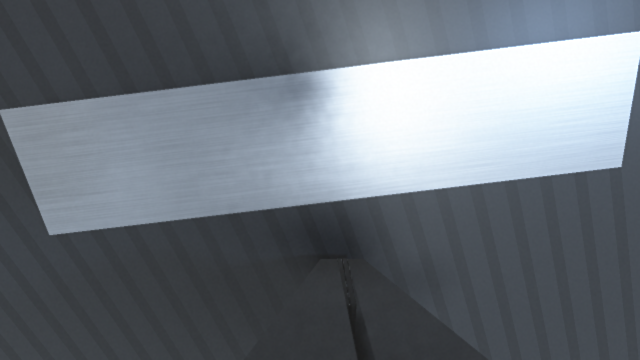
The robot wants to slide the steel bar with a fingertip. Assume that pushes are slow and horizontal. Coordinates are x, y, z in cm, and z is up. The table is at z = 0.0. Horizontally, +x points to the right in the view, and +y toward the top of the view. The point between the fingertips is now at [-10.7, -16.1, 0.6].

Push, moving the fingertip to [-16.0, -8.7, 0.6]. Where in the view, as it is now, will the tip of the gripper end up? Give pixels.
[165, 65]

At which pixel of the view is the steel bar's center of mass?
[325, 136]

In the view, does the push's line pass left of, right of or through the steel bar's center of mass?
Left of it

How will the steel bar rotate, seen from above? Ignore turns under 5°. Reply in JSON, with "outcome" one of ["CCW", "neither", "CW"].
{"outcome": "CW"}

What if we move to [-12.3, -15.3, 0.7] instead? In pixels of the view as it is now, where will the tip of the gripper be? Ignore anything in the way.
[296, 262]
